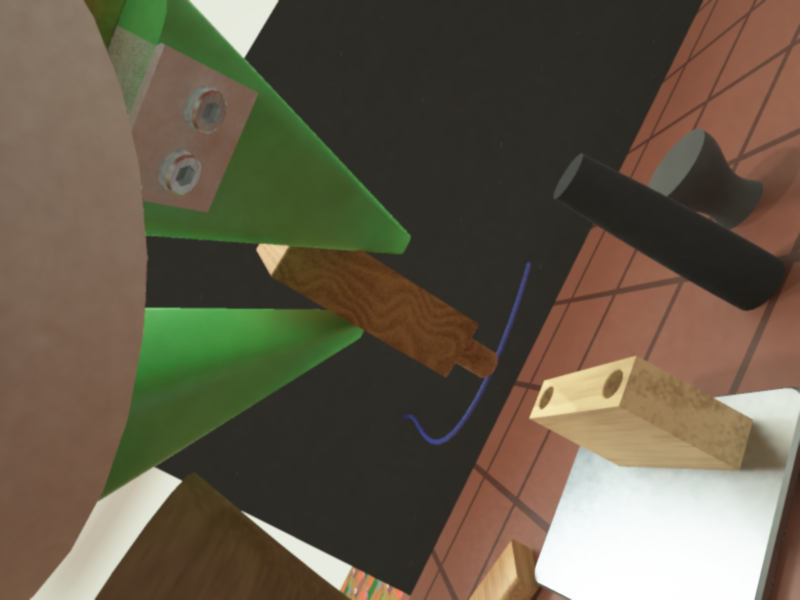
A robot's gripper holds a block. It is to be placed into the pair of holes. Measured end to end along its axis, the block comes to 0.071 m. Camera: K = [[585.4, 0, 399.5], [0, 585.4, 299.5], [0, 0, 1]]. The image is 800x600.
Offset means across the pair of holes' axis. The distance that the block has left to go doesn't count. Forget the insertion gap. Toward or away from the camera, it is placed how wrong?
Too far away from the camera
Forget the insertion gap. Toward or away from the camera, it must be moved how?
Toward the camera
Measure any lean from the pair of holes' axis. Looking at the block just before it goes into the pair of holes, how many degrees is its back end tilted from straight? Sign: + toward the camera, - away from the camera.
+16°
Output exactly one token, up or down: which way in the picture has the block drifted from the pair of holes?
down
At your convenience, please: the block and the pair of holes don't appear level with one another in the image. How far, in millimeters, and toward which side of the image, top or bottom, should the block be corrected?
Toward the top, 5 mm
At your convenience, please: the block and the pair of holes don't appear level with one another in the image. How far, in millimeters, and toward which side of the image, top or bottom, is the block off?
Toward the bottom, 5 mm
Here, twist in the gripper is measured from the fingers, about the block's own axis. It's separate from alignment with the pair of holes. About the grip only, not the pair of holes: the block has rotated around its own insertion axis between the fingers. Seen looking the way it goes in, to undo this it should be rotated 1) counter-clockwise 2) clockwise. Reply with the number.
2
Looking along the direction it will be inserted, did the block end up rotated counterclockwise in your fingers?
Yes
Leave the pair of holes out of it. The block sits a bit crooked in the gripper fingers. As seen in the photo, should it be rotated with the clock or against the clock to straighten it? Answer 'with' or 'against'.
with
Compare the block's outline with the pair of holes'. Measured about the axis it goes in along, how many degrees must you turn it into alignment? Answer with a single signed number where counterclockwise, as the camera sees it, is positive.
+19 degrees
